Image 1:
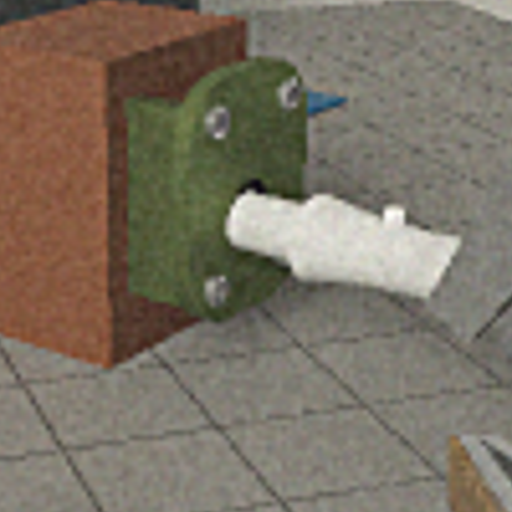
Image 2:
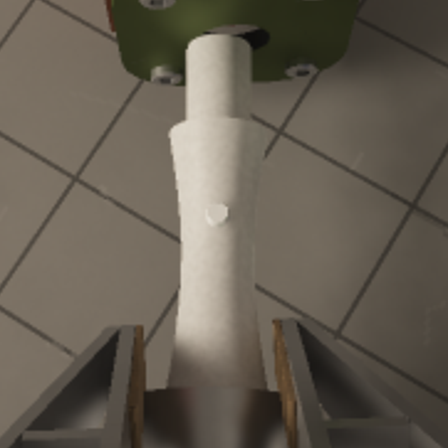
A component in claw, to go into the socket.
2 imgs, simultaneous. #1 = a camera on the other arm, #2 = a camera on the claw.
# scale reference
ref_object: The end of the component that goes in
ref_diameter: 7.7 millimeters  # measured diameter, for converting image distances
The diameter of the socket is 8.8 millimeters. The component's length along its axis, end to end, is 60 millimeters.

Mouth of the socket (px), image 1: [249, 209]
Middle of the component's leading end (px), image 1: [244, 220]
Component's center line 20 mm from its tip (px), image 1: [372, 252]
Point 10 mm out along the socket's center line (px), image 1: [314, 224]
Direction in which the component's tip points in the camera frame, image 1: [-0.72, -0.19, 0.67]
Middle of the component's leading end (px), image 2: [219, 46]
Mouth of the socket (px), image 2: [233, 39]
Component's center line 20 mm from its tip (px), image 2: [218, 202]
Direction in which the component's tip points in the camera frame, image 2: [0.03, -0.94, 0.34]
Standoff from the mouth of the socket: 0.4 mm
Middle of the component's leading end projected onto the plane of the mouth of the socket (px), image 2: [219, 43]
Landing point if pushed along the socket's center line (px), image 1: [242, 219]

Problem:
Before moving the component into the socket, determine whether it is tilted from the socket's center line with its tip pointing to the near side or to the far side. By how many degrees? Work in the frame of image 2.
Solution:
0 deg

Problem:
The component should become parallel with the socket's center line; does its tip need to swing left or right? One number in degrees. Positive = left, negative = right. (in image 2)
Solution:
4

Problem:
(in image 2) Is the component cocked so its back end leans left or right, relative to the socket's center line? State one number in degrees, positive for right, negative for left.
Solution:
-4

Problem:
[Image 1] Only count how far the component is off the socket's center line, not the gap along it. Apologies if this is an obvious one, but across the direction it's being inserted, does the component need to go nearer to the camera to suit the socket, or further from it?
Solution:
further
